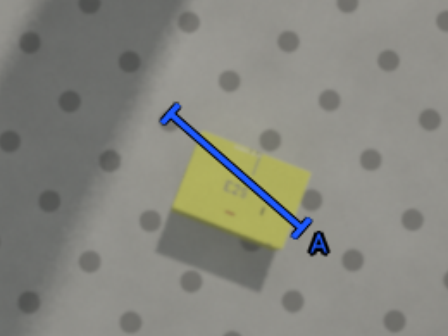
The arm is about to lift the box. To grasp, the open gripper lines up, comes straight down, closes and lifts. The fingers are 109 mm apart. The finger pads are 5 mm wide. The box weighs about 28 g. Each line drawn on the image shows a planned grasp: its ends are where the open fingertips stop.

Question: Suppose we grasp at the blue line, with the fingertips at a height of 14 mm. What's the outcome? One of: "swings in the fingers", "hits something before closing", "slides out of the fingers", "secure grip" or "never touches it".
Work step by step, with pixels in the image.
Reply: Open fingertips: (170, 113) and (301, 228)
Way in: clear.
The fingers overlap it by 18 mm from their tips.
Width at the pads: 75 mm
Once gripped, the pads press on it about 10° from head-on.
Weight: about 28 g
Center of mass: (238, 192), 12 mm horizontally from the middle of where it's gripped
The pads can hold that.
Answer: secure grip
